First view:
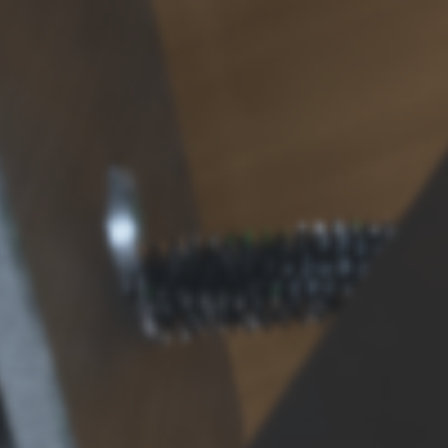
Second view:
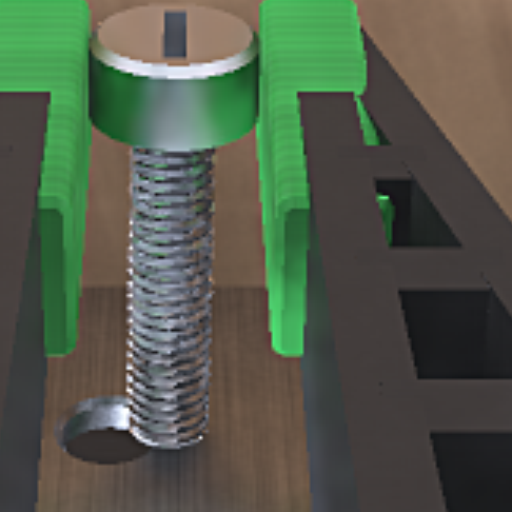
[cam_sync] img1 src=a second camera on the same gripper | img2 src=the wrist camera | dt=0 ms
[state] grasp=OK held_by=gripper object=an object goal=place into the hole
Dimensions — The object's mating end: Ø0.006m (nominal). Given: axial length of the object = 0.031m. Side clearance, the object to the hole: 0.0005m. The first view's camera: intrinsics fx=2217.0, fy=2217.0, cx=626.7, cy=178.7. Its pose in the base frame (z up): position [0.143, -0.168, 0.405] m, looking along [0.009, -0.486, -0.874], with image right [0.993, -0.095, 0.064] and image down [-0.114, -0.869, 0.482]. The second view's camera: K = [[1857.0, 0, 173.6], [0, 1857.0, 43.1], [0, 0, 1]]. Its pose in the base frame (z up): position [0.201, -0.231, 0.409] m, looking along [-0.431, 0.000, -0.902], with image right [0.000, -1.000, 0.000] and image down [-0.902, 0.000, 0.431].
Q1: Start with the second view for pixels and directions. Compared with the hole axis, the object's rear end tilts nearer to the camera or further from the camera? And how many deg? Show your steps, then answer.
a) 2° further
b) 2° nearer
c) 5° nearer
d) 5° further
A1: If it were straight, the object would be seen about 53° from end-on
It's seen about 55° from end-on
Its rear end leans 55 - 53 = 2° further from the camera, so its tip points nearer to the camera
=> a
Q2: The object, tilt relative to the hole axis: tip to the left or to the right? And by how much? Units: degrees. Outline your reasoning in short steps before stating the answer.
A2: Tip at x=167, y=426
30 mm back along its center line: x=174, y=47
If it were straight, that would be at x=167, y=53
The difference has a component of 8.0 px to the right
At about 15.22 px/mm, that's 8.0 / 15.22 = 0.5 mm
Its rear end leans asin(0.5 / 30) = 1° that way, so its tip points to the left
=> 1° left
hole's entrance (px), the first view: x=127, y=228
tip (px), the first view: x=147, y=293
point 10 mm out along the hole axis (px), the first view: x=310, y=207
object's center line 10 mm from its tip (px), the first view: x=328, y=272
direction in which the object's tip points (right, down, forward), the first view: [-0.99, 0.11, -0.04]
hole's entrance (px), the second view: x=109, y=429
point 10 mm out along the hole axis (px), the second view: x=106, y=313
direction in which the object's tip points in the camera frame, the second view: [-0.02, 0.91, 0.40]
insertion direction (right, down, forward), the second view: [0.00, 0.90, 0.43]
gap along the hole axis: 0.2 mm
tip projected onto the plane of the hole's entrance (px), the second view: x=167, y=429
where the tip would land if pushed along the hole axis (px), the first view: x=143, y=294
